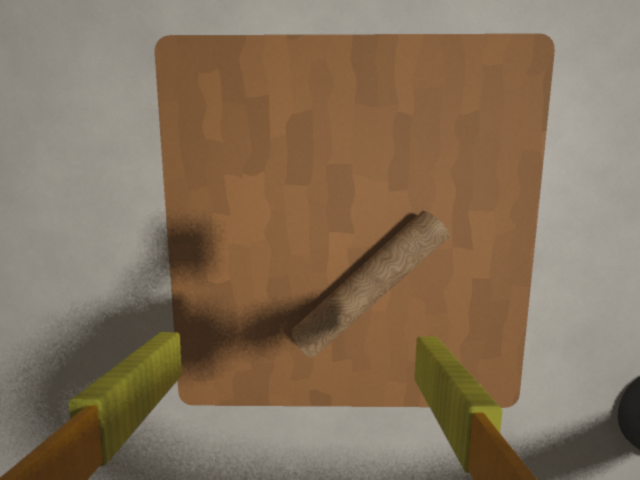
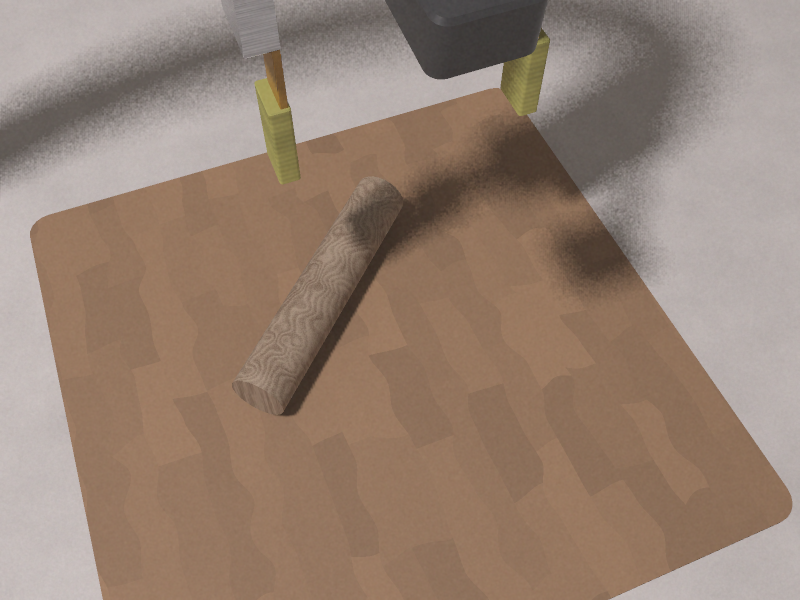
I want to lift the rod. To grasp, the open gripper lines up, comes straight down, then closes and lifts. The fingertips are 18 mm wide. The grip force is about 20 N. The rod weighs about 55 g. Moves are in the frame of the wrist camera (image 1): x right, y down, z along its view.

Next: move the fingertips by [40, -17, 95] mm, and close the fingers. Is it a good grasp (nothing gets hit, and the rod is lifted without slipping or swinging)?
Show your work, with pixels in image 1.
Open fingertips: [293, 282] and [420, 284]
Their height above the table: 10 mm
Way in: clear.
The fingers overlap it by 19 mm from their tips.
Width at the pads: 57 mm
Once gripped, the pads press on it head-on.
Weight: about 55 g
Center of mass: [367, 284], 0 mm horizontally from the middle of where it's gripped
The pads can hold that.
Answer: Yes

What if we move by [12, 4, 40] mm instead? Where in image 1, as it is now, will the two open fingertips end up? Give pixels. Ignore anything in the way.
[237, 331] and [409, 333]

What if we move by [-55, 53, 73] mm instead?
[161, 380] and [303, 383]

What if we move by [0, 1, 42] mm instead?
[218, 325] and [389, 328]
